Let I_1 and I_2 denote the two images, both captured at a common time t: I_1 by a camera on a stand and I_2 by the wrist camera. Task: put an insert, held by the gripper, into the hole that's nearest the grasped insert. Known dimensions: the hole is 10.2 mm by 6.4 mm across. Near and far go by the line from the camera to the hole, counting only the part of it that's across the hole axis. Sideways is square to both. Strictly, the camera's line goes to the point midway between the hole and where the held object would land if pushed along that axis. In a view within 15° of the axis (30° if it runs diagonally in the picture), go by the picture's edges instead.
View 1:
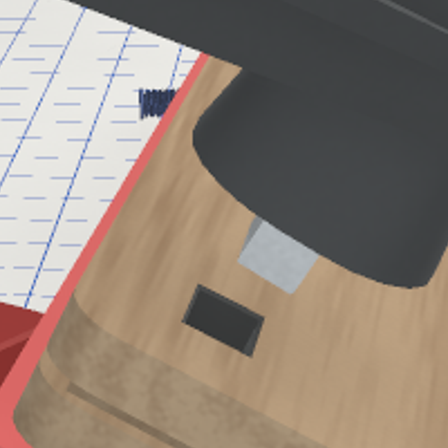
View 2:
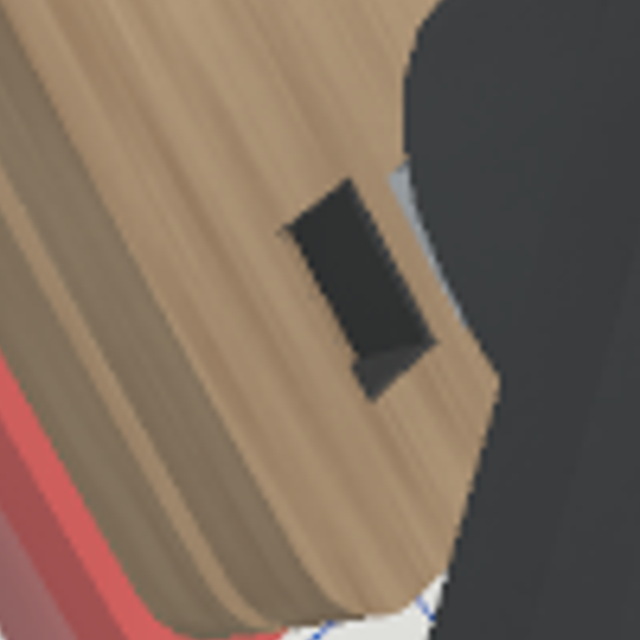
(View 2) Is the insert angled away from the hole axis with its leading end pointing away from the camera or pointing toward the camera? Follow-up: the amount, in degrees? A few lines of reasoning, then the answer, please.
If it were straight, the insert would be seen about 49° from end-on
It's seen about 54° from end-on
Its rear end leans 54 - 49 = 5° away from the camera, so its leading end points toward the camera
So: Toward, 5°
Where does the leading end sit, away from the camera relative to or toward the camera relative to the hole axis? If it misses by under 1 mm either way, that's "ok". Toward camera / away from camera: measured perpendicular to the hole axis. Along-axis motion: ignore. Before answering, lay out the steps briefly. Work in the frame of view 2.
View 2: leading end at [448, 231], hole at [359, 289]
View 1: leading end at [269, 260], hole at [224, 319]
Let g be the gap along the axis, d the offset away from view 2's camera, and s the offset downward in view 2
s ≈ -1.7 mm
In view 2 it looks 5.5 mm out along the axis: 0.73 g + 0.69 d + 0.01 s = 5.5
In view 1 it looks 7.0 mm out along the axis: 0.93 g - 0.09 d - 0.36 s = 7.0
Solving: g = 6.9 mm, d = 0.7 mm
So: ok
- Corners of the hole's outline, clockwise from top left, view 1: [201, 286], [261, 316], [248, 354], [185, 322]
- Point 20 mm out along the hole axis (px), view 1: [318, 141]
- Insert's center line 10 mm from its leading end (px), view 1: [325, 177]
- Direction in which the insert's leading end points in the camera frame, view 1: [-0.42, 0.81, 0.40]
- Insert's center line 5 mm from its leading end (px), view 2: [522, 210]
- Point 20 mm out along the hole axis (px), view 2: [635, 211]
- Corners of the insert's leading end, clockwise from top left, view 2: [387, 178], [435, 135], [507, 281], [463, 328]
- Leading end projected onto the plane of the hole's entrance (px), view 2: [360, 257]
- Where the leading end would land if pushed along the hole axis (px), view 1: [237, 320]
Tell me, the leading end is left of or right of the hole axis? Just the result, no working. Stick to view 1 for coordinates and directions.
Right
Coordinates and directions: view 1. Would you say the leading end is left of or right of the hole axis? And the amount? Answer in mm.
Right, 1.1 mm
